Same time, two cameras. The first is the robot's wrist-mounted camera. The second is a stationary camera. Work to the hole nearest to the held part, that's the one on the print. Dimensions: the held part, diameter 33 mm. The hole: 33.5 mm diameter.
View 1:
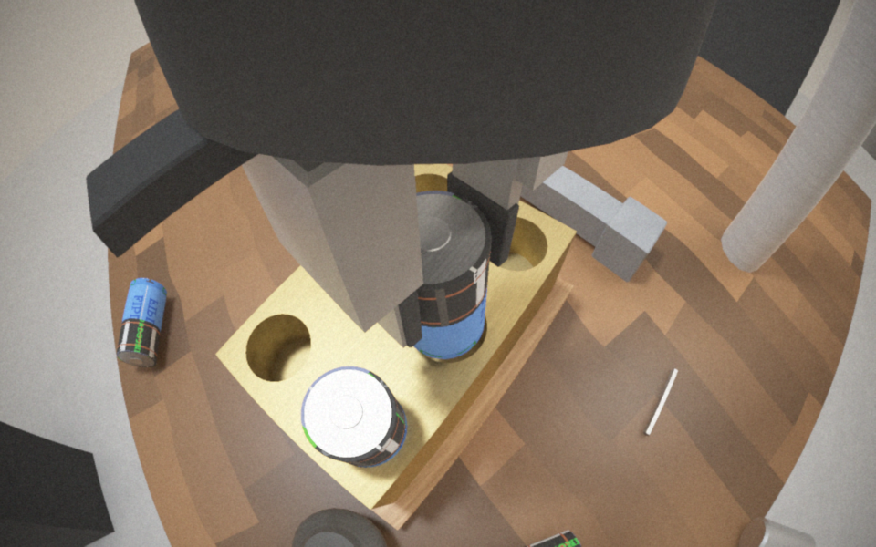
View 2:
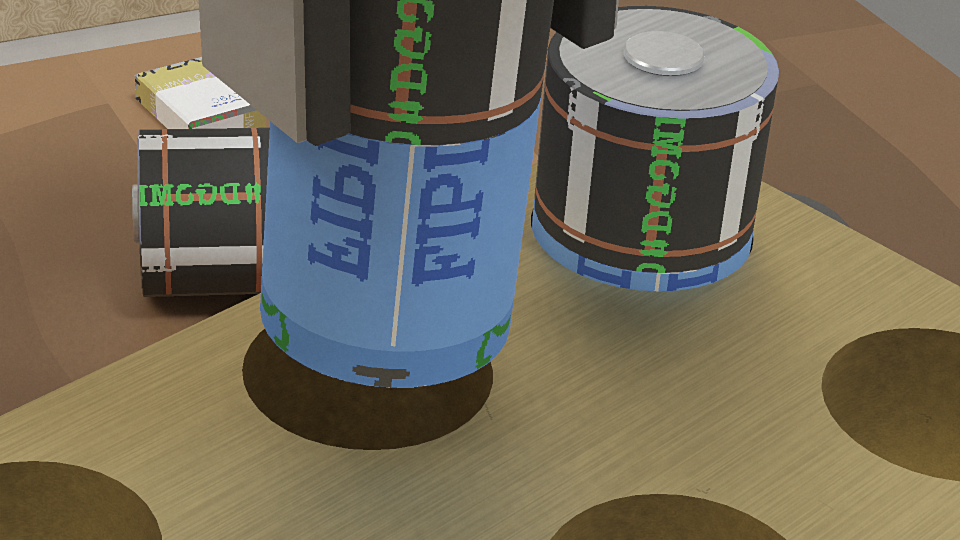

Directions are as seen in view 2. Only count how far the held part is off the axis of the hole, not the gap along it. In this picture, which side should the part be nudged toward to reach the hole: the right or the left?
It should be nudged toward the left.

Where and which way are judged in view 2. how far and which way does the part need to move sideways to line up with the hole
2.0 mm left

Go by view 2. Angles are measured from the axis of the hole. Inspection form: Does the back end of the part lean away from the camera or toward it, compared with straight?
The back end leans 2° away from the camera.

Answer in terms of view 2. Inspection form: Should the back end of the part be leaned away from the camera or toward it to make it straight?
The back end should be leaned 2° toward the camera.

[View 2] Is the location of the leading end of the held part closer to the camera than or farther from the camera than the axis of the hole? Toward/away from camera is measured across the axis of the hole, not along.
farther

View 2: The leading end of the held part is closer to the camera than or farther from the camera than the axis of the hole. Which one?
farther

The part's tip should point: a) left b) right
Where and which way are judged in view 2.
b
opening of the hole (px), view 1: [448, 326]
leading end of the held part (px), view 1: [443, 320]
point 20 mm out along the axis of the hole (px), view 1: [447, 305]
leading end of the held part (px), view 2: [385, 316]
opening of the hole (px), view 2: [368, 370]
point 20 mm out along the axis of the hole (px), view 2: [372, 245]
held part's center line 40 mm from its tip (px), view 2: [411, 43]
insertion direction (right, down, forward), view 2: [-0.06, 0.82, 0.56]
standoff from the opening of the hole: 8.3 mm
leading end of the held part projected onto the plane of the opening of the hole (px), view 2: [383, 366]
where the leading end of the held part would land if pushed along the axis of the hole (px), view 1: [444, 328]

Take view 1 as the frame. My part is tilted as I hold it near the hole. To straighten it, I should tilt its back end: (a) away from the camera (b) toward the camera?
a

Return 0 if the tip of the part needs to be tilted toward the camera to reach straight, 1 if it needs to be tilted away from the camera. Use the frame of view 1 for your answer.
0

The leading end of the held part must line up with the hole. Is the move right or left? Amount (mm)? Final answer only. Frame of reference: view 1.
right, 1.8 mm

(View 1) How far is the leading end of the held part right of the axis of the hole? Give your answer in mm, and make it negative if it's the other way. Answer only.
-1.8
